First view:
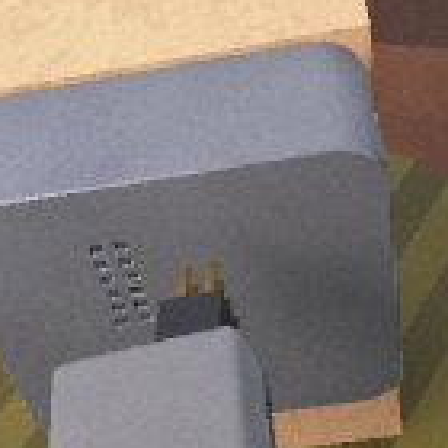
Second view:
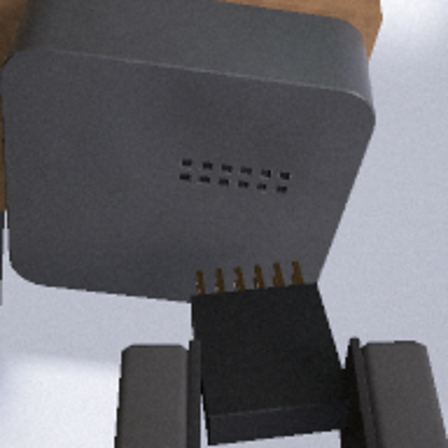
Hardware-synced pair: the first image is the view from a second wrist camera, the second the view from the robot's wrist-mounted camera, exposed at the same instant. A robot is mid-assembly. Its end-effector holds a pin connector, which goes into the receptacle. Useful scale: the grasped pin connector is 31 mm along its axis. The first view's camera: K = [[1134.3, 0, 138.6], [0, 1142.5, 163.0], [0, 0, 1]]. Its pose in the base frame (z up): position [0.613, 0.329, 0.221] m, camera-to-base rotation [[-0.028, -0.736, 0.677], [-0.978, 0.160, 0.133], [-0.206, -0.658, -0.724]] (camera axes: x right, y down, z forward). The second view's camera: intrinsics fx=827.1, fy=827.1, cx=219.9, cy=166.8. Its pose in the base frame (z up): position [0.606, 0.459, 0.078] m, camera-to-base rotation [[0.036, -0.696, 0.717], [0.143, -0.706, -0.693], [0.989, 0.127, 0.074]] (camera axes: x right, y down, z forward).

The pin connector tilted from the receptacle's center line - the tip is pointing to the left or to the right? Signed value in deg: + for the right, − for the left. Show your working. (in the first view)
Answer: Tip at (218,312)
10 mm back along its center line: (215,371)
If it were straight, that would be at (224,378)
The difference has a component of 9.3 px to the left
At about 7.93 px/mm, that's 9.3 / 7.93 = 1.2 mm
Its back end leans asin(1.2 / 10) = 7° that way, so its tip points to the right
So: 7
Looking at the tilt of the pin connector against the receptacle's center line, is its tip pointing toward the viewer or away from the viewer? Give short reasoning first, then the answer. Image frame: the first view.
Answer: If it were straight, the pin connector would be seen about 55° from end-on
It's seen about 47° from end-on
Its back end leans 55 - 47 = 8° toward the viewer, so its tip points away from the viewer
So: away
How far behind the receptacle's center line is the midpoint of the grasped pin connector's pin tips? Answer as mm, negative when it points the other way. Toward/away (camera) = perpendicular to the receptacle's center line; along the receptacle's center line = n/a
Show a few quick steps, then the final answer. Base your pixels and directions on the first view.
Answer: The first view: tip at (218,312), receptacle at (122,285)
The second view: tip at (247,274), receptacle at (234,177)
Let g be the gap along the axis, d the offset away from the first view's camera, and s the offset to the right in the first view
s ≈ 13.1 mm
In the first view it looks 3.8 mm out along the axis: 0.8 g + 0.59 d - 0.03 s = 3.8
In the second view it looks 2.9 mm across the axis (right is positive): -0.96 d - 0.28 s = 2.9
Solving: g = 10.3 mm, d = -6.8 mm
So: -6.8
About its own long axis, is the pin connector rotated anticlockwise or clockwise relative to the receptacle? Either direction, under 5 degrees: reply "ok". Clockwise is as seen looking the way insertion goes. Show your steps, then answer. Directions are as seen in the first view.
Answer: Across its tip, its midline runs from (202,315) to (235,309)
Matched to the receptacle, that would run from (201,313) to (235,311)
So it's rolled about 8° anticlockwise
So: anticlockwise
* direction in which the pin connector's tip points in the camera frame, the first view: [0.10, -0.63, 0.77]
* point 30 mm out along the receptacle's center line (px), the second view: (229,316)
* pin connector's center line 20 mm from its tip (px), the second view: (266,364)
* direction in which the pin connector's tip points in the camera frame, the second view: [-0.13, -0.64, 0.76]
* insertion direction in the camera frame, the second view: [0.04, -0.70, 0.72]
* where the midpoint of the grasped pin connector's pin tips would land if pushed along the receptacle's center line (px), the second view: (247,231)
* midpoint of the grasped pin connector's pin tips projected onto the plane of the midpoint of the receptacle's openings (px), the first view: (213,251)
